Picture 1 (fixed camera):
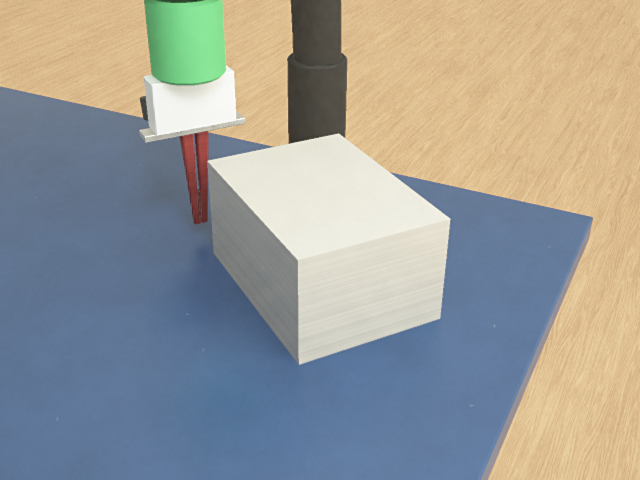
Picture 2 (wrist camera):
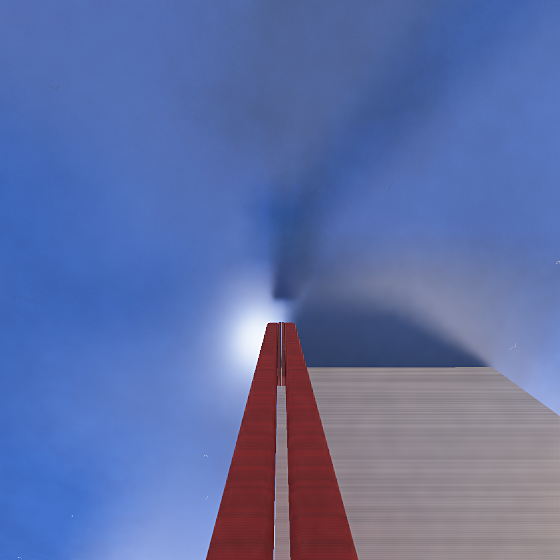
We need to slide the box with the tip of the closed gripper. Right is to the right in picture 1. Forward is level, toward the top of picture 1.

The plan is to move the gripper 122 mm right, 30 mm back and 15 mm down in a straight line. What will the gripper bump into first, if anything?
The box
